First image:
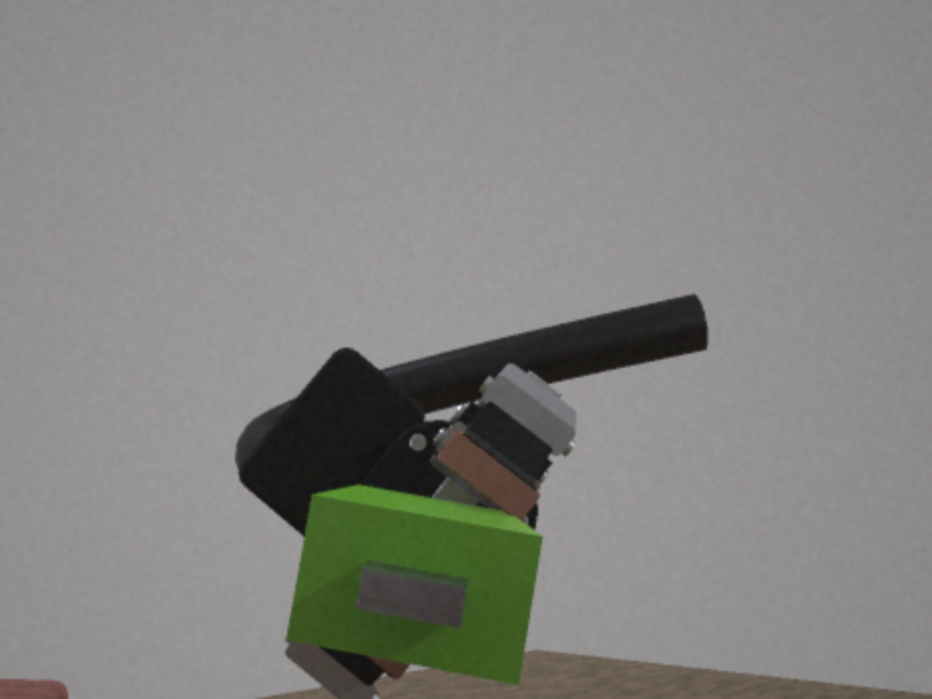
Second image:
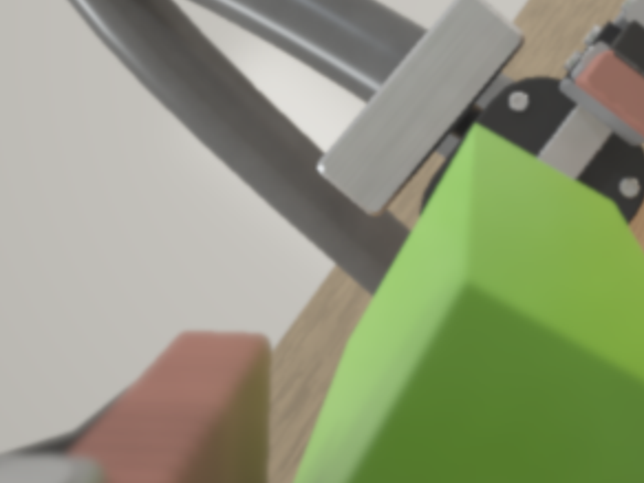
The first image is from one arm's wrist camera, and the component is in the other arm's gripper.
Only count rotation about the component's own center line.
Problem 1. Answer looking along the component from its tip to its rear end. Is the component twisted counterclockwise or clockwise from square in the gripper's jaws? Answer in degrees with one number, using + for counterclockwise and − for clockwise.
28
